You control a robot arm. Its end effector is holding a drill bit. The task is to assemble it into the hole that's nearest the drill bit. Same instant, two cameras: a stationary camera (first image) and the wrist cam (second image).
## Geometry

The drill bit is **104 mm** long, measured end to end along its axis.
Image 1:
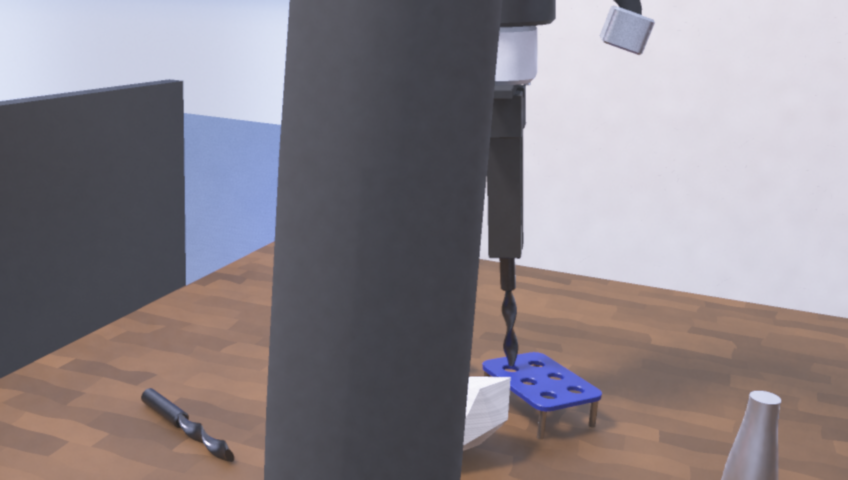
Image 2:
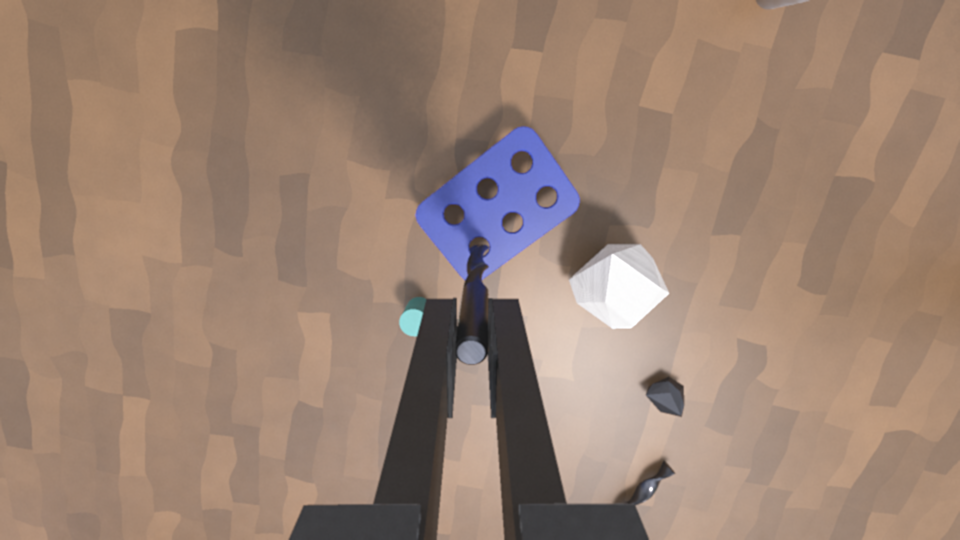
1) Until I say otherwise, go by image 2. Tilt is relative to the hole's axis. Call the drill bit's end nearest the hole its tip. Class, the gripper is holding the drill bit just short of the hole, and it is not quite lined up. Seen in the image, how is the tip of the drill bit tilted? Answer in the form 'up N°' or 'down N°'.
up 7°
